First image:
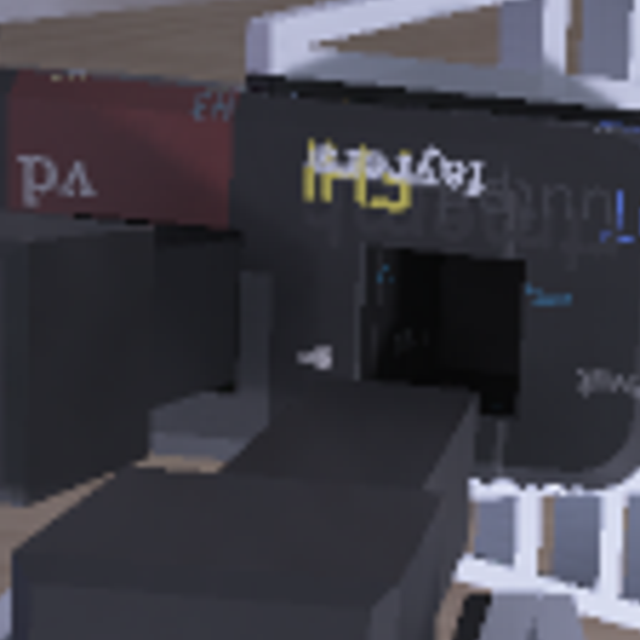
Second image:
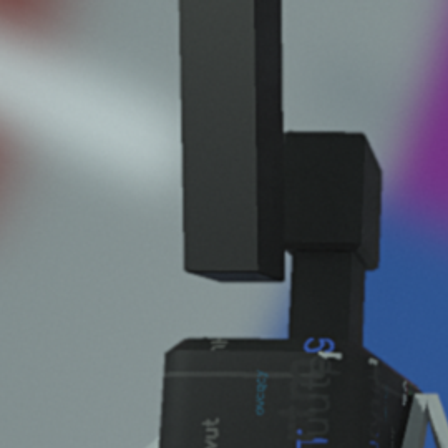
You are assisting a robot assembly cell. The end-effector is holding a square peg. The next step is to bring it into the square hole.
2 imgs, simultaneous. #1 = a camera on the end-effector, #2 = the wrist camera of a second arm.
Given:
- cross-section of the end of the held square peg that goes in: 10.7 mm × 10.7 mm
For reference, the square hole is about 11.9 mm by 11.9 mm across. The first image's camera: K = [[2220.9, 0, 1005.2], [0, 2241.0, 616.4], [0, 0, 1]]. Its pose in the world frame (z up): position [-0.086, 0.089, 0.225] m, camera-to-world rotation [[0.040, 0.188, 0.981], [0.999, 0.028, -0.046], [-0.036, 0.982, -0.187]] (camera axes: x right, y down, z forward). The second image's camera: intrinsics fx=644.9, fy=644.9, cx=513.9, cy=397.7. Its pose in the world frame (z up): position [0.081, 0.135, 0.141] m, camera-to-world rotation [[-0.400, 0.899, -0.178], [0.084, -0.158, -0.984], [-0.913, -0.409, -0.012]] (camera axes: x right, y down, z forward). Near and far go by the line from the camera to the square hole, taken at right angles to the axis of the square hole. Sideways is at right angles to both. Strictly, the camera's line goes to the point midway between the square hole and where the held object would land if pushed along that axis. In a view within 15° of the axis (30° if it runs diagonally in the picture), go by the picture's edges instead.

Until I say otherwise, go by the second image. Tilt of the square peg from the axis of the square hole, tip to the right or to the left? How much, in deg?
3.5° right
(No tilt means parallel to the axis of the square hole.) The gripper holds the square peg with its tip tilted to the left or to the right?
The tip is tilted to the right.
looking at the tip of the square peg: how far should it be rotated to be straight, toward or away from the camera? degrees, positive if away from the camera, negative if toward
-6.8°
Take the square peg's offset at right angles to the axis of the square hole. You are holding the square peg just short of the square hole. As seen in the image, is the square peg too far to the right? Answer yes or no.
No
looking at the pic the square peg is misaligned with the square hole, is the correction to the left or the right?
to the right
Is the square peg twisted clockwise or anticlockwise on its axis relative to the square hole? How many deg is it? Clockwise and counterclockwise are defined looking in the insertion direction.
1.0° clockwise
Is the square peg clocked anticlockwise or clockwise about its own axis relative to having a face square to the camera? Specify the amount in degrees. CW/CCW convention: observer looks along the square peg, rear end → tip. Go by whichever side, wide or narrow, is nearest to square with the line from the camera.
24.1° clockwise
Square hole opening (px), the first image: [439, 332]
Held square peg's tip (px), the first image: [396, 459]
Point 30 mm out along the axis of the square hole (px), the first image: [327, 376]
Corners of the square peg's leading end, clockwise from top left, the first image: [321, 375], [478, 390], [469, 539], [314, 527]
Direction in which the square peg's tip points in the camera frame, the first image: [-0.15, -0.24, 0.96]
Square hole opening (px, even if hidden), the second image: [285, 356]
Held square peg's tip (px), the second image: [237, 277]
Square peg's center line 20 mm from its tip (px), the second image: [235, 143]
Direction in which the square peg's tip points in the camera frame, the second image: [0.00, 1.00, 0.04]
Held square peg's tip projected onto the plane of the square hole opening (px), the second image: [232, 355]
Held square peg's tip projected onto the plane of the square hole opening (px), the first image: [435, 436]
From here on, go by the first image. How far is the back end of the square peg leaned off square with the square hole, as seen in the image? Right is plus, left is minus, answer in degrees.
7.5°
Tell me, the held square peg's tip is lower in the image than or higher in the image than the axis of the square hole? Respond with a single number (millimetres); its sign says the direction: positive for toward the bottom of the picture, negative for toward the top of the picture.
7.8
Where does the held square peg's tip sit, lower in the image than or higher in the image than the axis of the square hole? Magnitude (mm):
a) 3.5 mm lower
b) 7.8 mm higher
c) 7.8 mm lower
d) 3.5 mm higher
c
